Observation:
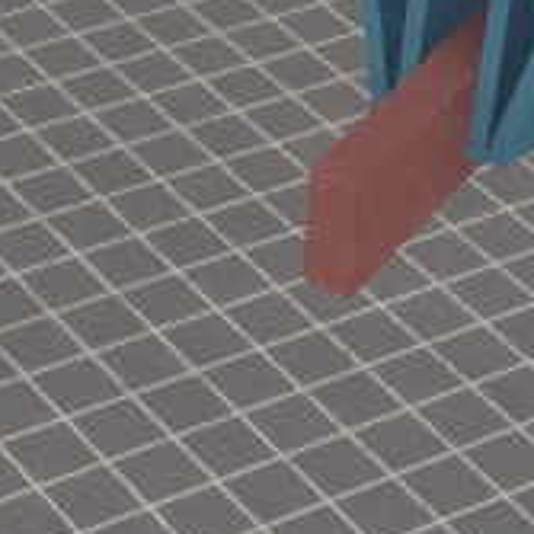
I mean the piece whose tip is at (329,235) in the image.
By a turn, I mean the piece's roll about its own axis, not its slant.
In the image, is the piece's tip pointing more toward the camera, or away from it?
Toward
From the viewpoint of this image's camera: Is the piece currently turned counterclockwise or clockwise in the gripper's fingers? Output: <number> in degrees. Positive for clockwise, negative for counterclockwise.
3
